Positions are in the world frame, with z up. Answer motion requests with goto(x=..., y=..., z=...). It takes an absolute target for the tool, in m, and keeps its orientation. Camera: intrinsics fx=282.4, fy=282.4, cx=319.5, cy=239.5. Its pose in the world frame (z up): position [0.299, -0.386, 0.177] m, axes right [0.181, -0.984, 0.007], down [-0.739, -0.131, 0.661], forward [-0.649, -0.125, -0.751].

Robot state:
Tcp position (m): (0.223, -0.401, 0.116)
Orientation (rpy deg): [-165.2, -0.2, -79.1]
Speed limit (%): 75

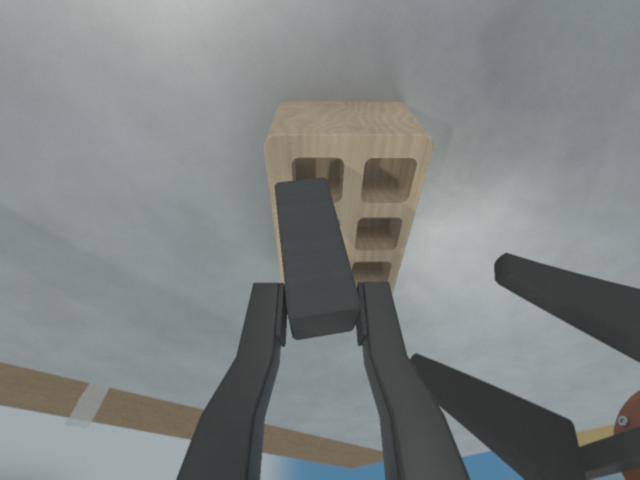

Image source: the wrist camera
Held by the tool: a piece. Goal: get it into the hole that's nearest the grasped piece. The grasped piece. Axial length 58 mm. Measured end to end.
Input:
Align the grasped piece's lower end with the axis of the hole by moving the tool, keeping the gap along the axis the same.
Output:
goto(x=0.221, y=-0.409, z=0.116)
